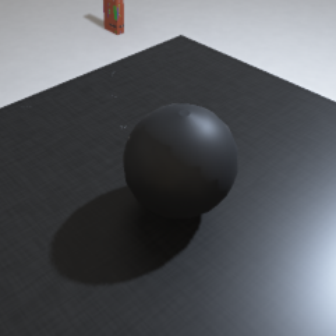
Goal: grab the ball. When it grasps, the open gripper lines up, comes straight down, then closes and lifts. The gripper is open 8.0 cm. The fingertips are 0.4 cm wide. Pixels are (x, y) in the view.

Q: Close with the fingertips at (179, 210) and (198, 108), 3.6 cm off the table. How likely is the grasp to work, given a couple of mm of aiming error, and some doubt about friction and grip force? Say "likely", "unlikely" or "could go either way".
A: likely
